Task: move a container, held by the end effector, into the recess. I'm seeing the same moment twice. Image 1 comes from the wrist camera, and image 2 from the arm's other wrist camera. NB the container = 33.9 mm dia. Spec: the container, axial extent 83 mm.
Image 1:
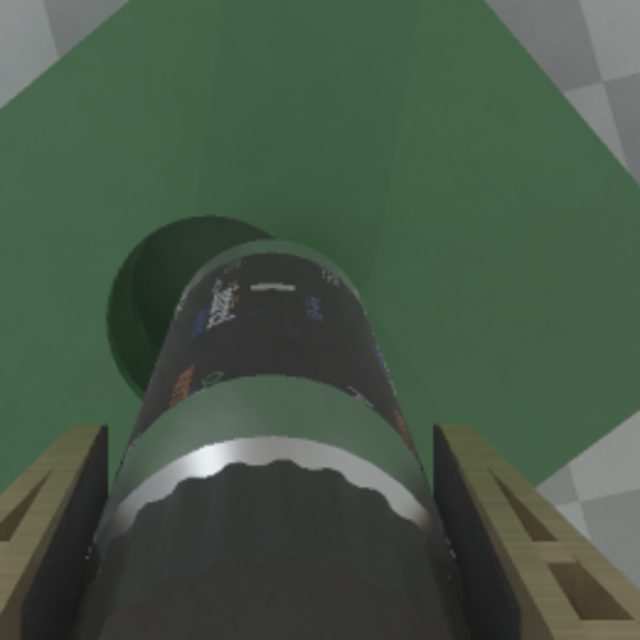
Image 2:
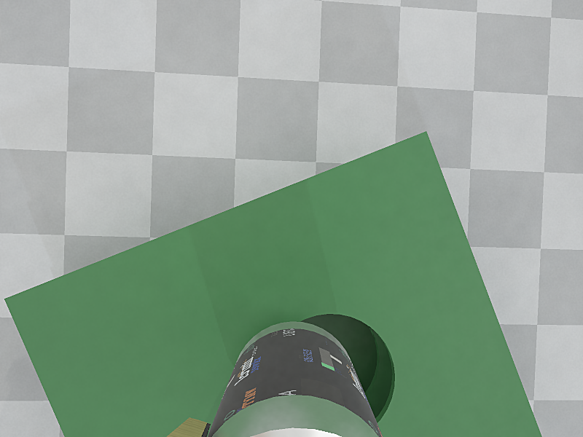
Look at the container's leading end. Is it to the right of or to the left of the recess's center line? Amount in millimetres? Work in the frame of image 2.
10 mm left

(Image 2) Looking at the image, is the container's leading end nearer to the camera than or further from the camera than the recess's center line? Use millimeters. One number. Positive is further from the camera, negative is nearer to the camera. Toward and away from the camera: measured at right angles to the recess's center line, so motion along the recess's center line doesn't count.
-6

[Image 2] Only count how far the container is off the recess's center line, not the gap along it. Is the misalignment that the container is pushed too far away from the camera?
No

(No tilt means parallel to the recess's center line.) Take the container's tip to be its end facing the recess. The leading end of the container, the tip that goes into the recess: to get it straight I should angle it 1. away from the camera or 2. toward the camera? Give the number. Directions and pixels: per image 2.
2

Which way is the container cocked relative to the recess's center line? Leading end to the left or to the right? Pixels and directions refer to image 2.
Right

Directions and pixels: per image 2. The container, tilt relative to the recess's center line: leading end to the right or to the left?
Right

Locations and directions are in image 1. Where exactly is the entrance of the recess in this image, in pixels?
(211, 323)

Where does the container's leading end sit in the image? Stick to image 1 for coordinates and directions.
(270, 333)

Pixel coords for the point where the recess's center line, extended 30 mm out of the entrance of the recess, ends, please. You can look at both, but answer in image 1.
(176, 397)

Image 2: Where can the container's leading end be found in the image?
(293, 380)

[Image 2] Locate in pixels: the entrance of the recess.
(329, 380)

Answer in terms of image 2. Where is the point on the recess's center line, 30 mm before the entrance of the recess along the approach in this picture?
(351, 426)

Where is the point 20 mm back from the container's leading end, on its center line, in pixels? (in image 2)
(294, 408)

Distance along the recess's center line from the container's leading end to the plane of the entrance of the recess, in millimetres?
6 mm

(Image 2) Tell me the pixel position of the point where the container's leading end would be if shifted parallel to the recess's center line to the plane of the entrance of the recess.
(291, 372)

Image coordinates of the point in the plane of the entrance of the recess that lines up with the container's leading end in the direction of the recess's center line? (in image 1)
(273, 320)

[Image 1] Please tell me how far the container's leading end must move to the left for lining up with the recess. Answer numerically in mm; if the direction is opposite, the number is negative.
11

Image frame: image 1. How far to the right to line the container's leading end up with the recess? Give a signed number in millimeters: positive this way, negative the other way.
-11
